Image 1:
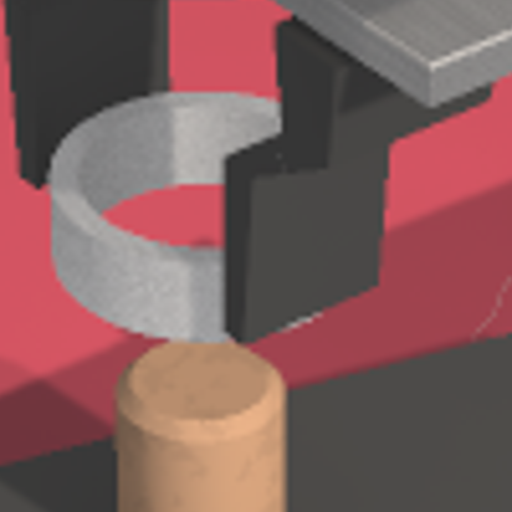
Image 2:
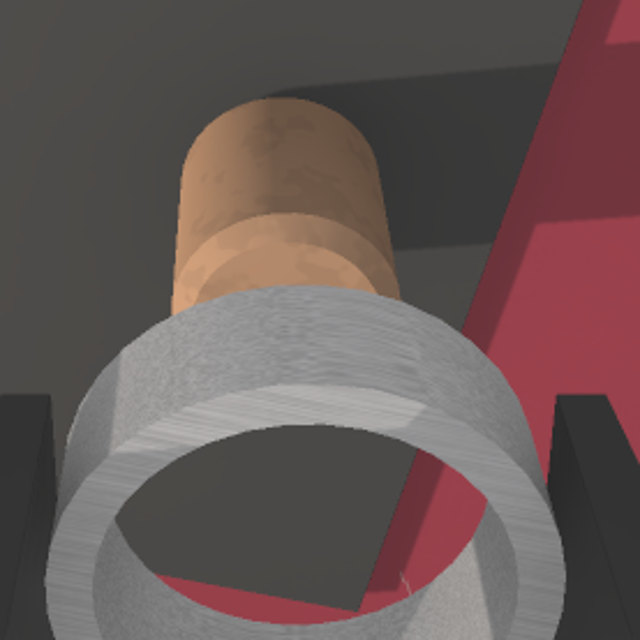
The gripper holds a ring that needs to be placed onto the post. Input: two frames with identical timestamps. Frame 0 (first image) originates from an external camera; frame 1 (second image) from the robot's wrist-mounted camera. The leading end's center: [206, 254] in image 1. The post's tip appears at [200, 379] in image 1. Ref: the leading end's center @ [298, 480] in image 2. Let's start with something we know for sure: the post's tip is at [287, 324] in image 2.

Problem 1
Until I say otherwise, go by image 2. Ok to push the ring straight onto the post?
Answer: Yes. It's lined up and straight, so push it straight on.
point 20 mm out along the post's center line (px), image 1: [198, 255]
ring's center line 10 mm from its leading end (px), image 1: [205, 190]
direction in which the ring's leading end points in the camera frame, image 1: [-0.07, 0.76, 0.65]
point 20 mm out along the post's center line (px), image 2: [294, 471]
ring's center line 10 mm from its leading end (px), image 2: [303, 572]
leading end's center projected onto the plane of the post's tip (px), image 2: [291, 337]
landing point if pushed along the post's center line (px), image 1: [207, 373]
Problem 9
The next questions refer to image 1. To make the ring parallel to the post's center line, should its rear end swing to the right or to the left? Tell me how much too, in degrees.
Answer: 0°
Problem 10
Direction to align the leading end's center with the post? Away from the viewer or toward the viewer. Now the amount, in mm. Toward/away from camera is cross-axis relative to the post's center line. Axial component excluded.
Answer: toward, 1.3 mm
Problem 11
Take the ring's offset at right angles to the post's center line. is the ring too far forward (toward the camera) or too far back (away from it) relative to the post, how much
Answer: too far back, 1.3 mm
